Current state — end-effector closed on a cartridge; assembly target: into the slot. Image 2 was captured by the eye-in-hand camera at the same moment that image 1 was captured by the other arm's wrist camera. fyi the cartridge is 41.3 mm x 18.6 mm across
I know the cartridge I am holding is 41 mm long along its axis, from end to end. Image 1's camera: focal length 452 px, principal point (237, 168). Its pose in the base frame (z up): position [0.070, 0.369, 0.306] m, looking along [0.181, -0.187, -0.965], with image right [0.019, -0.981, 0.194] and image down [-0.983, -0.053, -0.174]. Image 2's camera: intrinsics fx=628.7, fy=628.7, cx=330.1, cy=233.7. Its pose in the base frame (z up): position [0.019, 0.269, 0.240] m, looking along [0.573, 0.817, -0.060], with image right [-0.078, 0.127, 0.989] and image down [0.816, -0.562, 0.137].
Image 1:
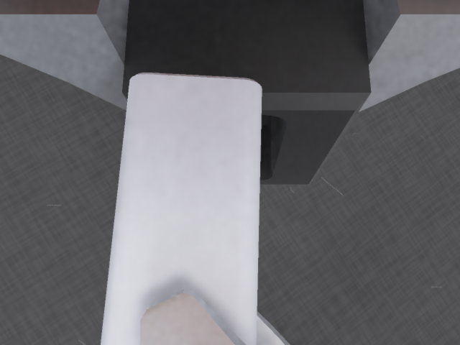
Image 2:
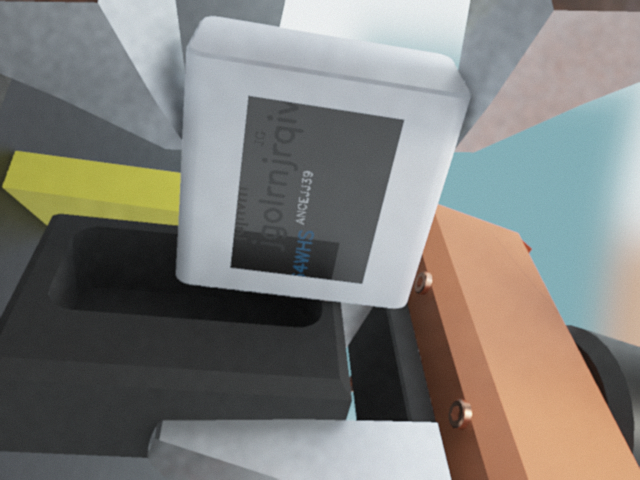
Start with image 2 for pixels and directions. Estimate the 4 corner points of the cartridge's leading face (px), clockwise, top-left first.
(192, 226), (394, 252), (404, 309), (176, 282)

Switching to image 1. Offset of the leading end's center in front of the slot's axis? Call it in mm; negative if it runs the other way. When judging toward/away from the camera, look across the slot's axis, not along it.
+17.6

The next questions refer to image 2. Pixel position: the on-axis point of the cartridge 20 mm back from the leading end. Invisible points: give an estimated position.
(310, 173)

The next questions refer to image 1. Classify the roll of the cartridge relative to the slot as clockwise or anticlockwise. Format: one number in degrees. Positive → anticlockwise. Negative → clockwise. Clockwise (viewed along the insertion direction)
-2.8

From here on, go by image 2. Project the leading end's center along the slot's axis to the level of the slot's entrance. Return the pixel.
(293, 268)

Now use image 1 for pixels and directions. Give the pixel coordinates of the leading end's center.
(200, 127)

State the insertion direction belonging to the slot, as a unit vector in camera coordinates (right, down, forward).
[0.00, -0.96, 0.27]

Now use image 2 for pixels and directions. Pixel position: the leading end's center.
(294, 266)

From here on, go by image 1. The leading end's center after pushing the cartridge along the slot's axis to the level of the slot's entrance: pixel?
(200, 125)

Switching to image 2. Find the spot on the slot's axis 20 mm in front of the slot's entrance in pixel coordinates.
(200, 178)

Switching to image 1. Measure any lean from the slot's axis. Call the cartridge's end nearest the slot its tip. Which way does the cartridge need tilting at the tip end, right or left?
Left

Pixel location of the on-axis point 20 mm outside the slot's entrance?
(225, 248)

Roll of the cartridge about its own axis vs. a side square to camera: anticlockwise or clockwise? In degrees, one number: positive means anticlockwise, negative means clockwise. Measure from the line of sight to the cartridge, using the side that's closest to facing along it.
+3.0

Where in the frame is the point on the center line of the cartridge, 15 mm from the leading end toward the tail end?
(195, 210)

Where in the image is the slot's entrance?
(226, 155)

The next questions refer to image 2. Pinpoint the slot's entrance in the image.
(194, 274)
